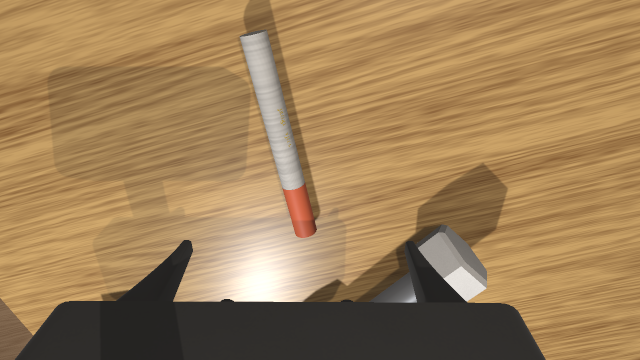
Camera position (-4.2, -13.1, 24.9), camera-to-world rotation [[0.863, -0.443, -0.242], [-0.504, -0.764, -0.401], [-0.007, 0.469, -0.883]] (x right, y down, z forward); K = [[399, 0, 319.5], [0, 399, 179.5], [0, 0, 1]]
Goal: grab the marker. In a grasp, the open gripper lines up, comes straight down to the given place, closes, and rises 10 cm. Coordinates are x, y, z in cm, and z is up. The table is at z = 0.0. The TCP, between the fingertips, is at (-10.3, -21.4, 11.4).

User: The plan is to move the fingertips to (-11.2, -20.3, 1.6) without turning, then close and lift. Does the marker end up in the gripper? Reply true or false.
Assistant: false

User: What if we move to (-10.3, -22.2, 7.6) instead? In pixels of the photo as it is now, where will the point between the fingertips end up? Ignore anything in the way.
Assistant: (310, 211)

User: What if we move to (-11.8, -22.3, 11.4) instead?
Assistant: (280, 274)
